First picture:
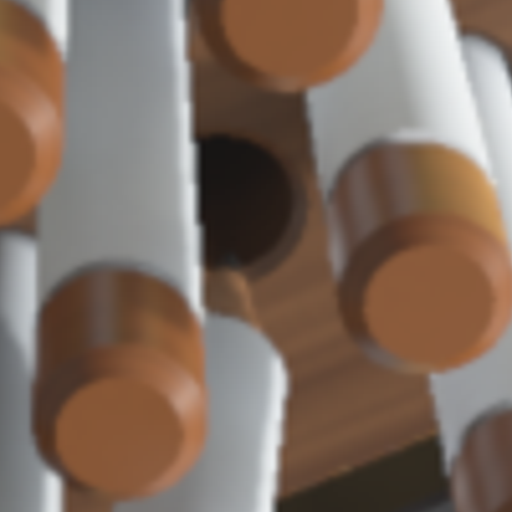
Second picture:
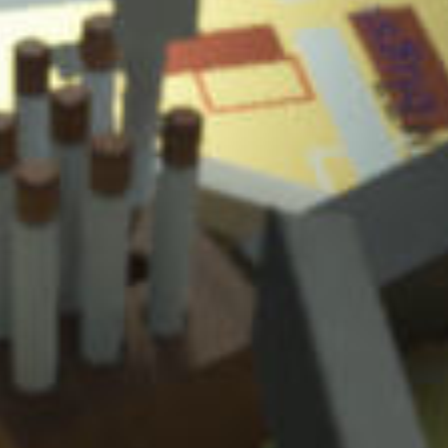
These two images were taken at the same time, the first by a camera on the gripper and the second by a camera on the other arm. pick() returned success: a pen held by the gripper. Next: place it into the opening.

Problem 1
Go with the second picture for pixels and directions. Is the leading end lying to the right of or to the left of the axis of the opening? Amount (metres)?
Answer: left, 0.0002 m
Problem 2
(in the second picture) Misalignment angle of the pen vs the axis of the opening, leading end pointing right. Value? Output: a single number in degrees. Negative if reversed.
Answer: -1
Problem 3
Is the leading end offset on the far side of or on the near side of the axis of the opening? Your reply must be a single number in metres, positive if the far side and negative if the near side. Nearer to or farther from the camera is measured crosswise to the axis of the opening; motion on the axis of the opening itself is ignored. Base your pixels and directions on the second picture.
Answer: 0.0002
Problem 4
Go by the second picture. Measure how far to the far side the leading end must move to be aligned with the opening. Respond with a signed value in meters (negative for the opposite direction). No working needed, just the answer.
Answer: -0.0002
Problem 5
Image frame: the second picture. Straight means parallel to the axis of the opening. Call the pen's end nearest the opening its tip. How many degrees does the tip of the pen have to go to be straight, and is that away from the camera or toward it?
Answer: 5°, toward the camera
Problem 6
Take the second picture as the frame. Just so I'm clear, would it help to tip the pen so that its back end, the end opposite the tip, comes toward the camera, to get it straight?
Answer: No
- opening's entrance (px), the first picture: [219, 208]
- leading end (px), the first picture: [228, 258]
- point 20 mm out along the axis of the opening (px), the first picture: [232, 375]
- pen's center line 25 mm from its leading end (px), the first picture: [195, 489]
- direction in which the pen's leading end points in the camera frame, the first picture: [0.09, -0.47, 0.88]
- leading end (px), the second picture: [128, 240]
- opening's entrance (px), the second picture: [127, 267]
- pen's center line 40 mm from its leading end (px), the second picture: [142, 91]
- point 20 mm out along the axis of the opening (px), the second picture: [132, 191]
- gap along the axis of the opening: 0.0068 m
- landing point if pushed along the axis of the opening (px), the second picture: [126, 266]
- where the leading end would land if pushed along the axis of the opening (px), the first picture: [224, 205]
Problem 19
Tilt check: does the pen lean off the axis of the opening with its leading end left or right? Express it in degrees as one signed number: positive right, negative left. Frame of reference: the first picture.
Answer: 6
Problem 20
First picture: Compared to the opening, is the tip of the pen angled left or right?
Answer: Right.
